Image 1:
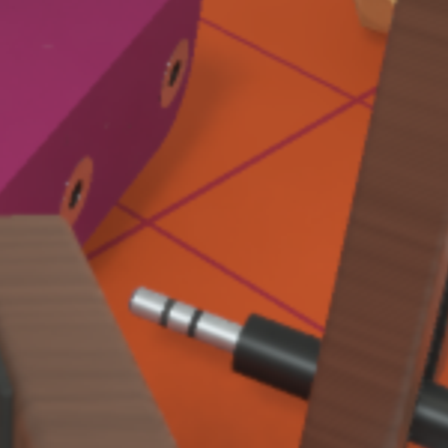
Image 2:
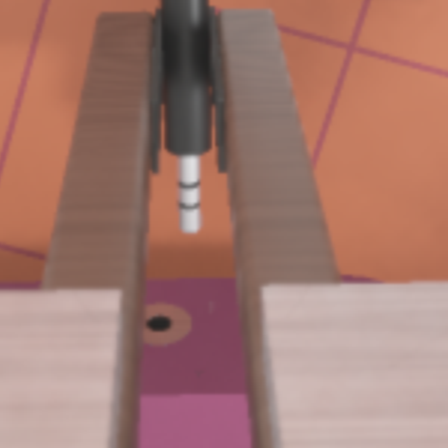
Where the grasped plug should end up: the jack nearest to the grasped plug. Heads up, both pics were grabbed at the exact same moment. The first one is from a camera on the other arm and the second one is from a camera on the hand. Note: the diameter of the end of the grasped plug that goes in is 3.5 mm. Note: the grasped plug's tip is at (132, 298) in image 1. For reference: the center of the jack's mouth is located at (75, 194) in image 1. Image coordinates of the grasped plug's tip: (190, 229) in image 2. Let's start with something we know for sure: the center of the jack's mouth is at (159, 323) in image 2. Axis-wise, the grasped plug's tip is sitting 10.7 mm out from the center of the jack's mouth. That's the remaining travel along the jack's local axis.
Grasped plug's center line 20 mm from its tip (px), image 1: (292, 361)
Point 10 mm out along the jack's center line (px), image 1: (151, 222)
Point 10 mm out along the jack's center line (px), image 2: (157, 263)
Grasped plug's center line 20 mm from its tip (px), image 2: (187, 109)
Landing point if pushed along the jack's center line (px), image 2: (191, 291)
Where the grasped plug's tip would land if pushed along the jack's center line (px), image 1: (51, 267)
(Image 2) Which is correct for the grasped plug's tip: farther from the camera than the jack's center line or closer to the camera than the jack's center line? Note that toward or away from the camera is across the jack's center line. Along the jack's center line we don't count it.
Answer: Farther
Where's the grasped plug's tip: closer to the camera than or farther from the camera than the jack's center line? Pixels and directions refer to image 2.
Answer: Farther
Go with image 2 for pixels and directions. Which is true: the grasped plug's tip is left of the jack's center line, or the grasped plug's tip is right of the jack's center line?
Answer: Right
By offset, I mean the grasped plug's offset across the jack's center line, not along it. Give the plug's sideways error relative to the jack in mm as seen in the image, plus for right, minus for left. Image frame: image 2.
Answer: +5.1 mm
